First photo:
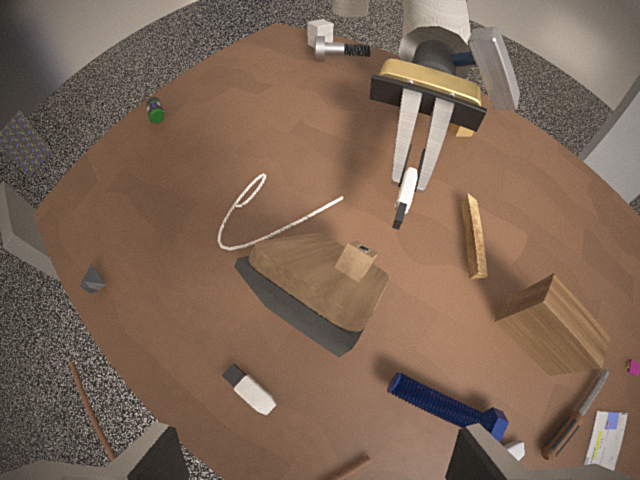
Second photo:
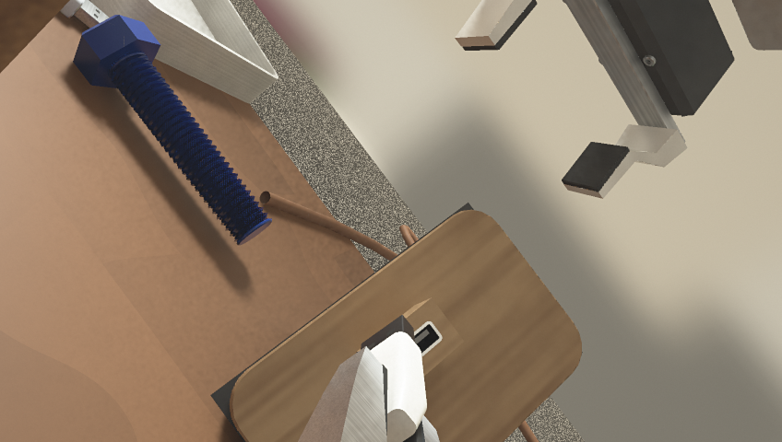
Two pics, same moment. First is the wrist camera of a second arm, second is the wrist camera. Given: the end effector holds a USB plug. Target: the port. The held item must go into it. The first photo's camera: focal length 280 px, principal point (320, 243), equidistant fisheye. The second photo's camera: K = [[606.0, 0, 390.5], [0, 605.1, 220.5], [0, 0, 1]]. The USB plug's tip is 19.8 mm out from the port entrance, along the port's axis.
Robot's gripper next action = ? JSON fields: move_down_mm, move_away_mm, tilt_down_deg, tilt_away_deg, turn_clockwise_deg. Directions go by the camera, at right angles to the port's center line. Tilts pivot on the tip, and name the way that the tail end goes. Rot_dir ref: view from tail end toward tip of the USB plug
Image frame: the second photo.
{"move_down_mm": 4.0, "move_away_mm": 13.3, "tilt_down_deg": -24, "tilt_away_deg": 24, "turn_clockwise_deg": 3}
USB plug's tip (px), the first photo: (397, 224)
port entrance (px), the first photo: (364, 248)
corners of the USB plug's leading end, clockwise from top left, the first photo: (395, 218), (402, 221), (398, 230), (391, 227)
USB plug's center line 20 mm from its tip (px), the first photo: (404, 196)
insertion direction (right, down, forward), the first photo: [-0.46, 0.86, 0.23]
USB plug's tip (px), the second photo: (387, 336)
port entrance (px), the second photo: (417, 344)
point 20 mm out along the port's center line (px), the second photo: (444, 338)
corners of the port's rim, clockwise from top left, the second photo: (394, 351), (429, 323), (439, 337), (405, 366)
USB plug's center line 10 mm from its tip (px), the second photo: (387, 355)
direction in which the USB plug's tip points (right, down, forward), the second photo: [0.00, -0.23, 0.97]
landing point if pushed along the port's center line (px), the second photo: (366, 343)
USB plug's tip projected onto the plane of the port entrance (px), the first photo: (380, 254)
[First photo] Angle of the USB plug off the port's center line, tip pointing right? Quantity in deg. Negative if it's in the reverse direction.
11.3
